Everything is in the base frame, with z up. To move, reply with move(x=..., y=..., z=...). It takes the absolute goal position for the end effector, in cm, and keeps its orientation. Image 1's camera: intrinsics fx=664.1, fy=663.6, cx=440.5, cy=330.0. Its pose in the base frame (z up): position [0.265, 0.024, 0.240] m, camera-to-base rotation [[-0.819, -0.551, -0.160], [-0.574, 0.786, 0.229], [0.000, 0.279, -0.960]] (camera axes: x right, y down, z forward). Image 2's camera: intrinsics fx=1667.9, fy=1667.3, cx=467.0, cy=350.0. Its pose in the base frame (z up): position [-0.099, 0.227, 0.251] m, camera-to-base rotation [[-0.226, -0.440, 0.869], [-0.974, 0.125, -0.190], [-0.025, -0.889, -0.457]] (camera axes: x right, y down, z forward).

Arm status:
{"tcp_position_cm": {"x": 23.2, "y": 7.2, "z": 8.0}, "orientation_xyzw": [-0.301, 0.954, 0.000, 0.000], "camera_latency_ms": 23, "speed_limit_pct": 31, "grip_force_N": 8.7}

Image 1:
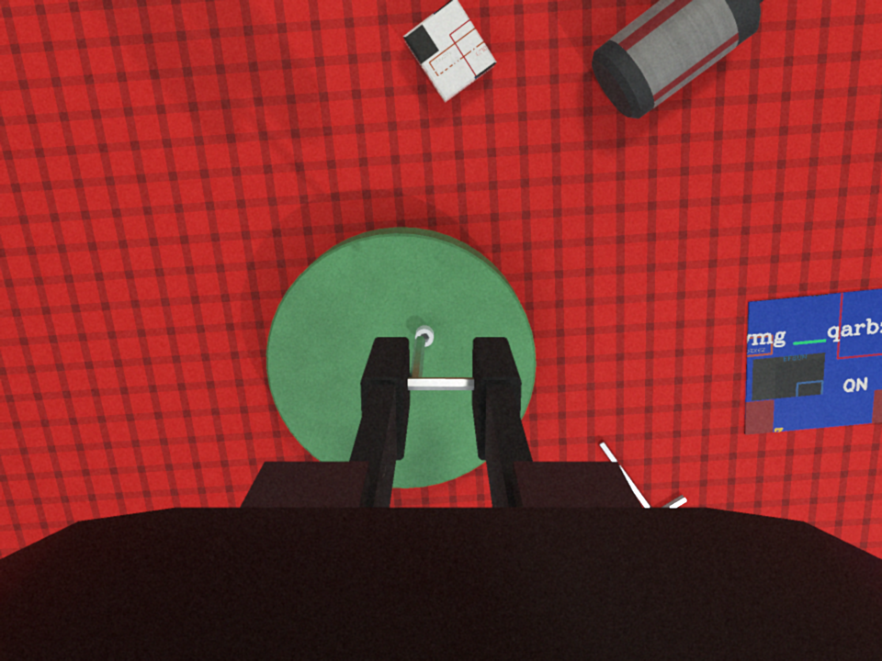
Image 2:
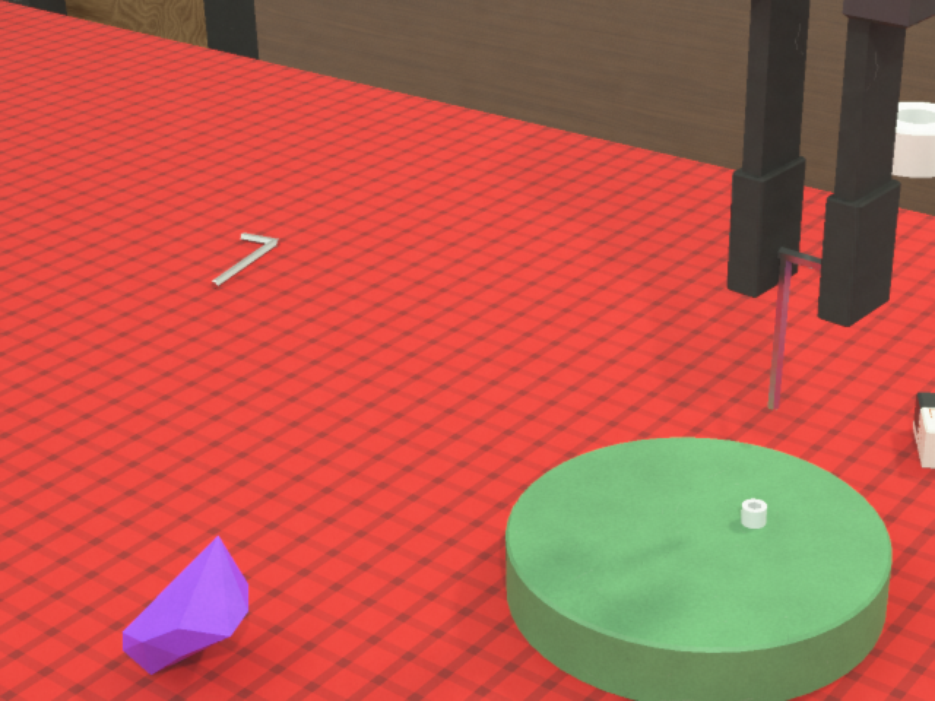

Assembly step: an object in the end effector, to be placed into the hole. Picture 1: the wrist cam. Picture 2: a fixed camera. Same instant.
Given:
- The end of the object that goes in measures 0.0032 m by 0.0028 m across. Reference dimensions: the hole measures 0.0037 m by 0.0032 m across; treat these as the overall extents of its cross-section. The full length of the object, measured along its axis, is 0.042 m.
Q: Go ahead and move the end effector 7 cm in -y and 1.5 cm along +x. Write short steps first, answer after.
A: Now at {"x": 23.2, "y": 7.2, "z": 8.0}
Move by {"x": 1.5, "y": -7.0, "z": 0.0}
x: 23.2 + 1.5 = 24.7
y: 7.2 - 7.0 = 0.2
z: 8.0 + 0.0 = 8.0
Final answer: move(x=24.7, y=0.2, z=8.0)

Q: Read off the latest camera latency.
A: 23 ms

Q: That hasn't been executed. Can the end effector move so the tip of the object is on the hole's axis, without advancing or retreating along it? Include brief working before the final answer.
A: Now at {"x": 23.2, "y": 7.2, "z": 8.0}
Move by {"x": -0.4, "y": 0.5, "z": 0.0}
x: 23.2 - 0.4 = 22.8
y: 7.2 + 0.5 = 7.7
z: 8.0 + 0.0 = 8.0
Final answer: move(x=22.8, y=7.7, z=8.0)
